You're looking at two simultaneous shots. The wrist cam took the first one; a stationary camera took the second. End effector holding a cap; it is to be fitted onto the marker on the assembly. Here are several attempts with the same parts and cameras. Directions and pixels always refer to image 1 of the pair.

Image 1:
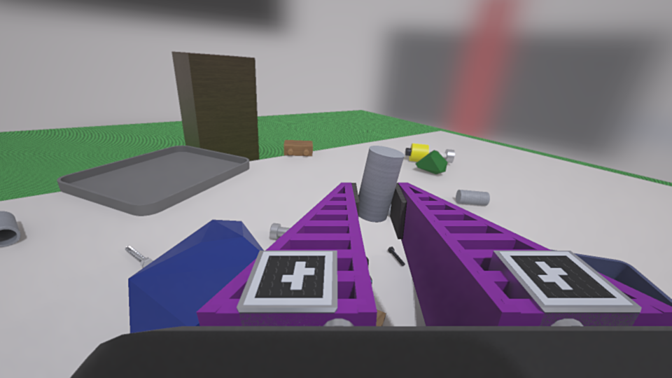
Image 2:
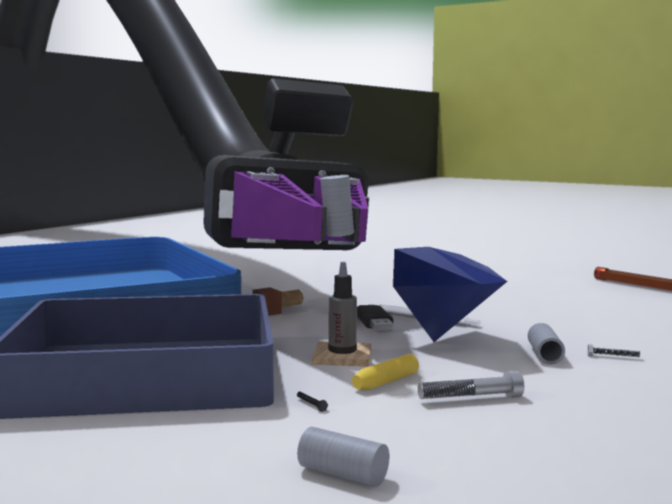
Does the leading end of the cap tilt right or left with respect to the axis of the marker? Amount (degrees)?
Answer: left, 6°
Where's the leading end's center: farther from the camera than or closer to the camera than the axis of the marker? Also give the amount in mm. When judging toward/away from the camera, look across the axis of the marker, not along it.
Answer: farther, 4 mm
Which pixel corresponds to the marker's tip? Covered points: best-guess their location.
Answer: (361, 246)
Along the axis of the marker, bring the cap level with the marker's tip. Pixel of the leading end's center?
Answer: (366, 242)

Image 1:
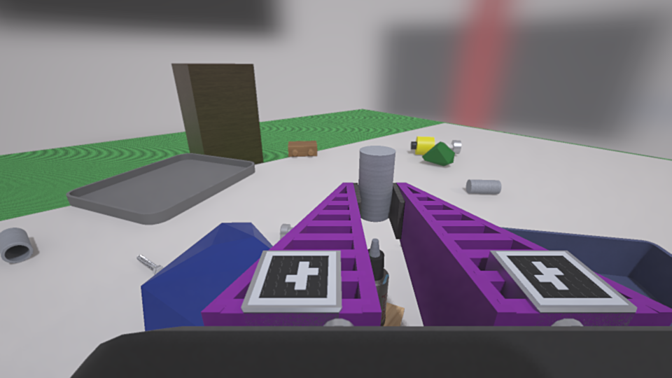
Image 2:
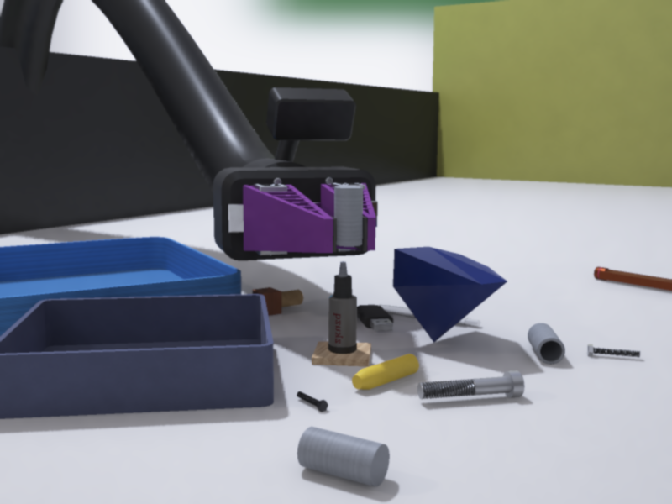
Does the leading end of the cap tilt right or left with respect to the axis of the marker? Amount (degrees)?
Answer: 0°
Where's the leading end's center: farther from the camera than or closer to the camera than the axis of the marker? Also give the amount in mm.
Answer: farther, 5 mm
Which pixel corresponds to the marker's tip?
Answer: (375, 240)
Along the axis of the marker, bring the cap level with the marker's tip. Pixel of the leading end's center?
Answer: (372, 233)
